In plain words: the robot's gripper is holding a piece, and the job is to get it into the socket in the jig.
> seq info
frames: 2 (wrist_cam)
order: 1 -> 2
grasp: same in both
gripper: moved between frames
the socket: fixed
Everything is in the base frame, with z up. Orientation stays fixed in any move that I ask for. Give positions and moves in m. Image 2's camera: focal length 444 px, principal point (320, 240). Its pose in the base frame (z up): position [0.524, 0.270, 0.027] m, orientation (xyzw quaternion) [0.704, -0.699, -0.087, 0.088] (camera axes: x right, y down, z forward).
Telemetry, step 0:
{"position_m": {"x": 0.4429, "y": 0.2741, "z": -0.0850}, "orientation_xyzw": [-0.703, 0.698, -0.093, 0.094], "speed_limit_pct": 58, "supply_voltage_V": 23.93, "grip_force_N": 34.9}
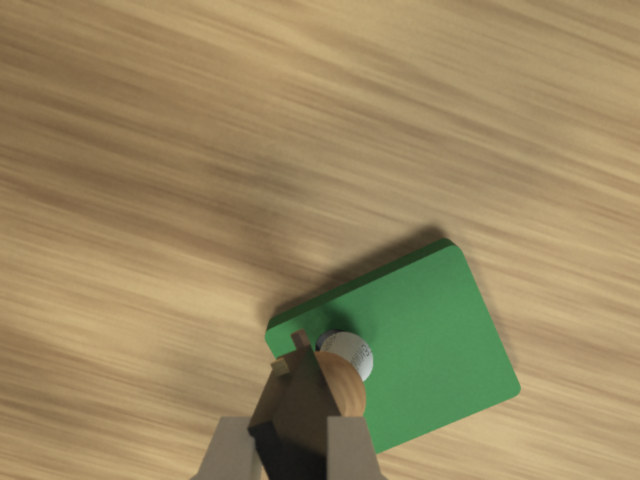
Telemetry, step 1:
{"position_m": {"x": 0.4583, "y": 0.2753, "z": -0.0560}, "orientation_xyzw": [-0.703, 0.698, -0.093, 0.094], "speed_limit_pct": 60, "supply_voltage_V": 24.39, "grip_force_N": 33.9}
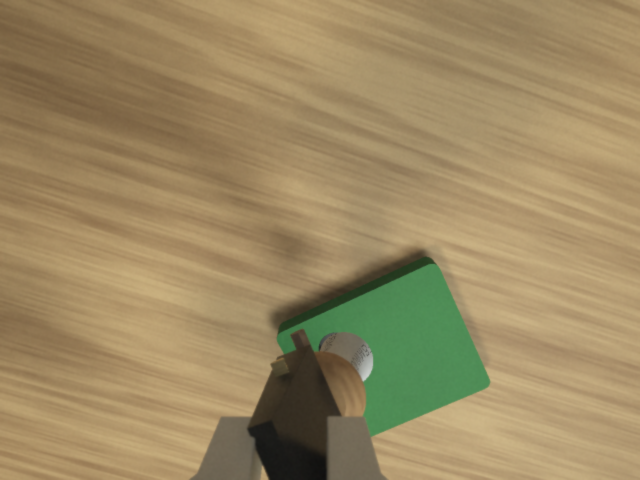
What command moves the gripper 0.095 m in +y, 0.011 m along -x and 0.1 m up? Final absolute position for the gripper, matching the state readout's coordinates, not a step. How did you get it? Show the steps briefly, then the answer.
Now at {"x": 0.4583, "y": 0.2753, "z": -0.0560}
Move by {"x": -0.0110, "y": 0.0950, "z": 0.1000}
x: 0.4583 - 0.0110 = 0.4473
y: 0.2753 + 0.0950 = 0.3703
z: -0.0560 + 0.1000 = 0.0440
Answer: {"x": 0.4473, "y": 0.3703, "z": 0.0440}
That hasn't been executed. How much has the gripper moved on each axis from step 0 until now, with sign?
{"x": 0.0154, "y": 0.0012, "z": 0.0290}
